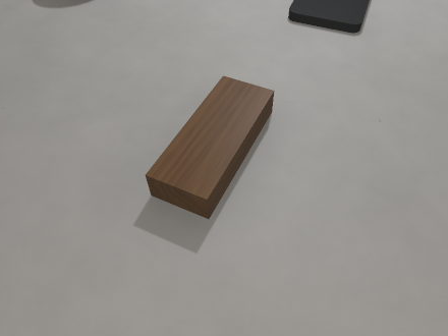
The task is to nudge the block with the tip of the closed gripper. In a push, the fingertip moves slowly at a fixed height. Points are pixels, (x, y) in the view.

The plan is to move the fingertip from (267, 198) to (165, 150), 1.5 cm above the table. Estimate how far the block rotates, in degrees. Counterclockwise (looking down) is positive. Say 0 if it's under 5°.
-48
